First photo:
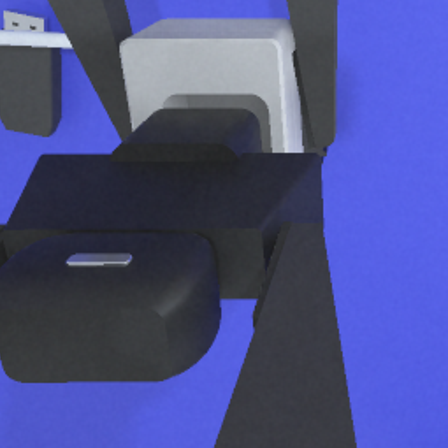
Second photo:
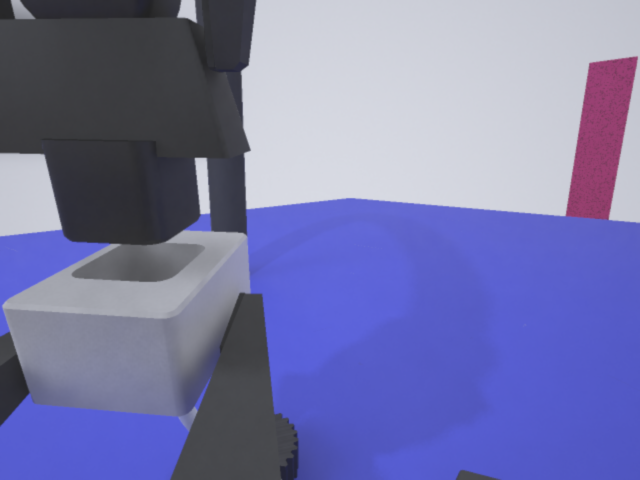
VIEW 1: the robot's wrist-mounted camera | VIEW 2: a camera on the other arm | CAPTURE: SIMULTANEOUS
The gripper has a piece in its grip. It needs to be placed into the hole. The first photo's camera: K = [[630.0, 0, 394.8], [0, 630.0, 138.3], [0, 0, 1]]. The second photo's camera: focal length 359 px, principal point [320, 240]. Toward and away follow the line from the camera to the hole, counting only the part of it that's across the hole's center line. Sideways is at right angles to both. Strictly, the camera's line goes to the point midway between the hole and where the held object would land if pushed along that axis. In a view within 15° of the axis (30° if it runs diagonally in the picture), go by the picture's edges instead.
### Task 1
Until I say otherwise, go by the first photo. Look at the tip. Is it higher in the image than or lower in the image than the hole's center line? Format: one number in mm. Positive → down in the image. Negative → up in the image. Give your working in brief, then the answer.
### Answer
Tip at [209, 157], hole at [219, 143]
Gap along the axis ≈ 7.9 mm
Pushed straight in, it lands at [219, 143]
Its miss has a component of 0.0 px down in the image
Scale that way ≈ 4.19 px/mm
Offset = 0.0 / 4.19 = 0.0 mm
=> 0.0
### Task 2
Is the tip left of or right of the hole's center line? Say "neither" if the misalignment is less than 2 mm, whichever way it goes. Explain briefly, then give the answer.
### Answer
Tip at [209, 157], hole at [219, 143]
Gap along the axis ≈ 7.9 mm
Pushed straight in, it lands at [219, 143]
Its miss has a component of 0.0 px right
Scale that way ≈ 4.5 px/mm
Offset = 0.0 / 4.5 = 0.0 mm
=> neither
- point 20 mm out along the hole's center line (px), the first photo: [193, 182]
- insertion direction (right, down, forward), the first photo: [-0.01, -0.37, 0.93]
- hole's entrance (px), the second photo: [144, 259]
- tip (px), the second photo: [139, 227]
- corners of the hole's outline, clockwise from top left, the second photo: [61, 277], [127, 241], [210, 244], [167, 283]
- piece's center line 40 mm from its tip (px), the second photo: [107, 33]
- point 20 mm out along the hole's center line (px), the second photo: [130, 175]
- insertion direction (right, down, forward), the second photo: [-0.01, 0.94, 0.33]
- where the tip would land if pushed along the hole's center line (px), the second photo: [144, 259]
